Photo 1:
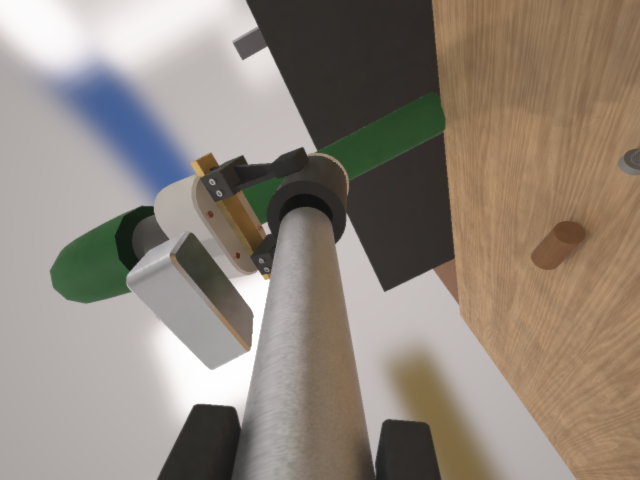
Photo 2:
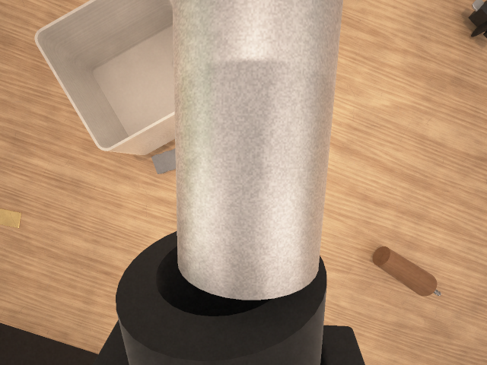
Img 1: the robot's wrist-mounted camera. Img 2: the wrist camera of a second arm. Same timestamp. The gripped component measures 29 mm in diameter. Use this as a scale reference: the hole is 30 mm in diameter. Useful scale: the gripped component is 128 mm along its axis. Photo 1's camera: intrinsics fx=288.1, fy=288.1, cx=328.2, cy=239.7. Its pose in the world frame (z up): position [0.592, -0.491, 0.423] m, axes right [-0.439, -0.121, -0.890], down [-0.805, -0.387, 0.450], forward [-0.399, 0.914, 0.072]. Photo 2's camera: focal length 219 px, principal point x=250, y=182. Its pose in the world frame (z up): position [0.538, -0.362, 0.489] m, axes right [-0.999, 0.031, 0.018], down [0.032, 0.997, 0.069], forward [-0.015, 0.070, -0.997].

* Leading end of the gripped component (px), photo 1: x=306, y=231
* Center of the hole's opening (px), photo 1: x=306, y=219
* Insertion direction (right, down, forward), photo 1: [0.06, -0.47, 0.88]
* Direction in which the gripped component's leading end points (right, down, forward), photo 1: [-0.07, -0.48, 0.88]
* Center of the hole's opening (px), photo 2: x=226, y=260
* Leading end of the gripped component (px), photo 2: x=248, y=253
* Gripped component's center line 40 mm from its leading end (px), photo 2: x=255, y=53
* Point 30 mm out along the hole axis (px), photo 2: x=217, y=125
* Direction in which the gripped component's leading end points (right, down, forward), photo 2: [-0.03, 0.99, 0.16]
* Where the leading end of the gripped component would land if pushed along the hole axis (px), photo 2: x=248, y=266
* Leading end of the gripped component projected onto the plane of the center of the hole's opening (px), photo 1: x=306, y=229

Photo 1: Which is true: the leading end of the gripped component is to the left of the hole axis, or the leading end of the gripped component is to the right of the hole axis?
Right

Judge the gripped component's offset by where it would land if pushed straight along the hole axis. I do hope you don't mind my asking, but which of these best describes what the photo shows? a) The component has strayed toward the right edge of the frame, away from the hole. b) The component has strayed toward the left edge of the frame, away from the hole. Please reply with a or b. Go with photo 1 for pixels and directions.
a

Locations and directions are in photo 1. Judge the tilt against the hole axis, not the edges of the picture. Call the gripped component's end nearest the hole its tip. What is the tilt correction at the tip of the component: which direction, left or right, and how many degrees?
Right, 7°

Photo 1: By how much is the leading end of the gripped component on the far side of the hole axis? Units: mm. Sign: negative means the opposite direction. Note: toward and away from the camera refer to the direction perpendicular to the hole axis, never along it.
5

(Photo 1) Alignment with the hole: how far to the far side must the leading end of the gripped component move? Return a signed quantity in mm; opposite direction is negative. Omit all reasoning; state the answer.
-5

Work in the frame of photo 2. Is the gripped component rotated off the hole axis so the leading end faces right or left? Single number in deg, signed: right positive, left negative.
-4

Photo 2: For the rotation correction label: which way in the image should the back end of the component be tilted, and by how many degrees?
Left, 4°
